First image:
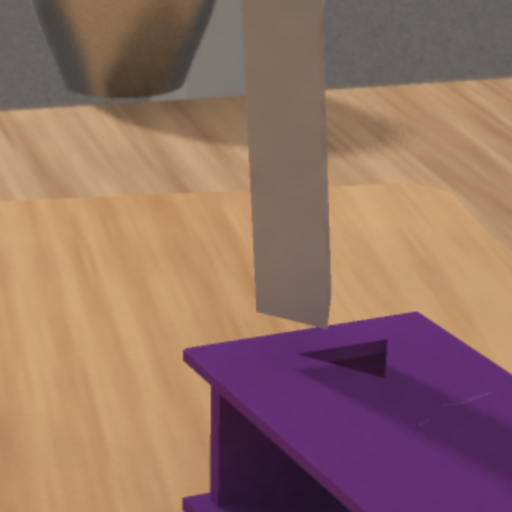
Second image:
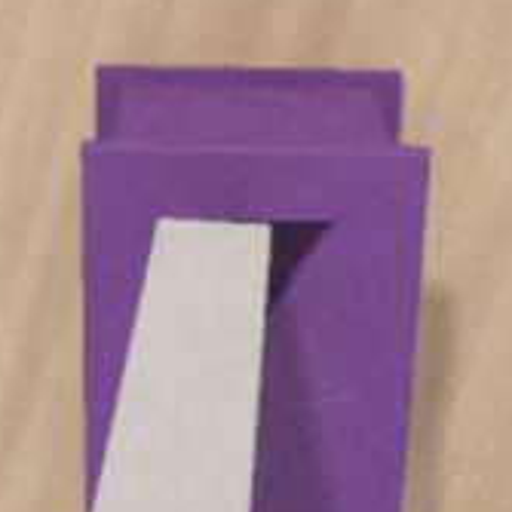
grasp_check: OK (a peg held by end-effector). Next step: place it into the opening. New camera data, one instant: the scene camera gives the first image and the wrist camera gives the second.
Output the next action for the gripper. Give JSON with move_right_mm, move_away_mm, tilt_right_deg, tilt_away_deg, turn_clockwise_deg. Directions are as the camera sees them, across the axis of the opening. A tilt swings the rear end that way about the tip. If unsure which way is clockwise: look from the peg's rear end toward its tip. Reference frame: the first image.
{"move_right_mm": 7.3, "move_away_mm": -0.3, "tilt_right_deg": 3, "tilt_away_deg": 3, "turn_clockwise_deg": 0}
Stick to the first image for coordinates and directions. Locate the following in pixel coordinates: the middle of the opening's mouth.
(356, 356)
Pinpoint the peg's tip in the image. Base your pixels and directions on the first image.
(305, 311)
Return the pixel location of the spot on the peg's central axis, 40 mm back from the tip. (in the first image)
(294, 33)
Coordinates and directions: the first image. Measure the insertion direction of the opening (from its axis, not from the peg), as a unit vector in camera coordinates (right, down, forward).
[0.01, 0.93, 0.37]
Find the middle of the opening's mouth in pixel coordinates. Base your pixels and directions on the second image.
(269, 254)
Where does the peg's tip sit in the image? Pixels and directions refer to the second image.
(213, 250)
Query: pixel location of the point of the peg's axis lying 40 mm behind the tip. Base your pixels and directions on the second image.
(179, 488)
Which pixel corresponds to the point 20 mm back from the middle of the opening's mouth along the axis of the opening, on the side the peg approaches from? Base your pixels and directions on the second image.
(278, 348)
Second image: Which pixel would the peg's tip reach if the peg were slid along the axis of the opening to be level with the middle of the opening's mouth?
(213, 223)
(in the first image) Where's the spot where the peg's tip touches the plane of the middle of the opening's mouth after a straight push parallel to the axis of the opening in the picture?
(303, 354)
